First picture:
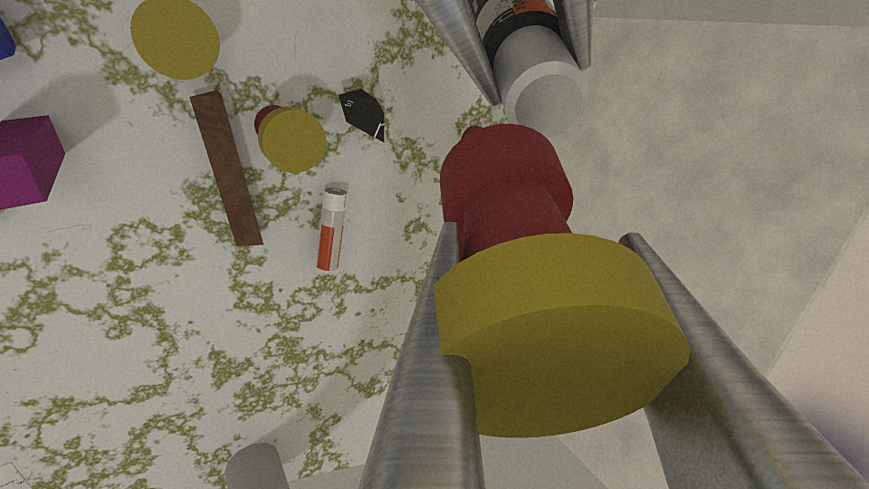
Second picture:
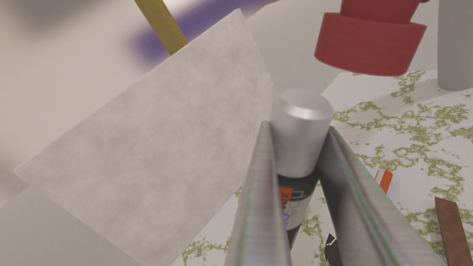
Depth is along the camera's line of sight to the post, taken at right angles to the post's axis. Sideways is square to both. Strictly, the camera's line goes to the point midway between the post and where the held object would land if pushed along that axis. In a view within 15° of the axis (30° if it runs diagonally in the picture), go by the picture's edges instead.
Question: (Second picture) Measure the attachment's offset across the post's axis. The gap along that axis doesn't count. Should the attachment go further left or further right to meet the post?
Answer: left

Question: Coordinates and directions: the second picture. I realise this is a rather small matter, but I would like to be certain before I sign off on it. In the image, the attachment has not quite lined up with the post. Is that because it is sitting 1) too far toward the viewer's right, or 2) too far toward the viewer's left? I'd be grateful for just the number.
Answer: 1

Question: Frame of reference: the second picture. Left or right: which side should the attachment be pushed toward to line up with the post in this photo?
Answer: left

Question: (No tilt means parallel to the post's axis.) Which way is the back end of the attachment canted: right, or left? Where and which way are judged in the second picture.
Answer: It's canted left.

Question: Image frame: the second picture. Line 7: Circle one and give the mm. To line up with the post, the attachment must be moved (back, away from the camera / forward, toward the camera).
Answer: Forward, toward the camera, 11 mm

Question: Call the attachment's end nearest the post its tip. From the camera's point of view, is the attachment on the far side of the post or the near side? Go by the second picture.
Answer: The far side
